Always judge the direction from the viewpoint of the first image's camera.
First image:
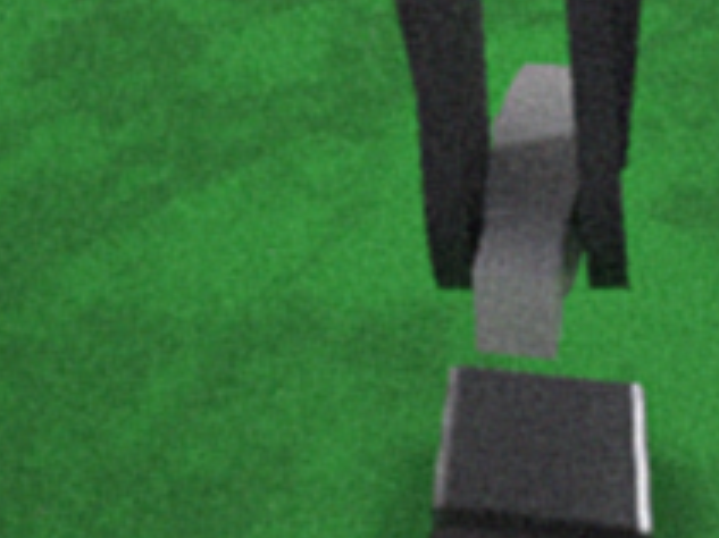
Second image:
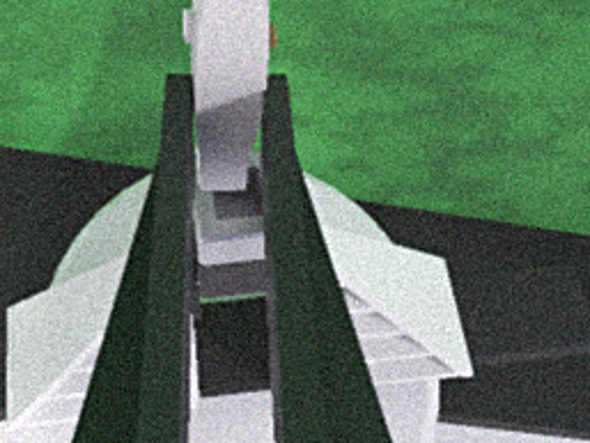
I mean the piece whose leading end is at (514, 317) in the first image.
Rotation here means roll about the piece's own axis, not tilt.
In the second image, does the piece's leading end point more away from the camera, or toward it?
Away

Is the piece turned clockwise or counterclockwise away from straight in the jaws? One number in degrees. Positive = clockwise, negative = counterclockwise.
4
